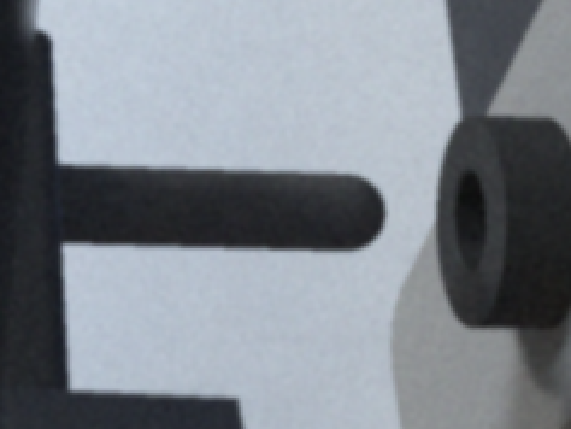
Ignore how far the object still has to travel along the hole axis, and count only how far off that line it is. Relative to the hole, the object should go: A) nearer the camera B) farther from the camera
B
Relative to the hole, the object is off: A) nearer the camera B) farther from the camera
A
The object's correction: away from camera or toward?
Away from the camera.
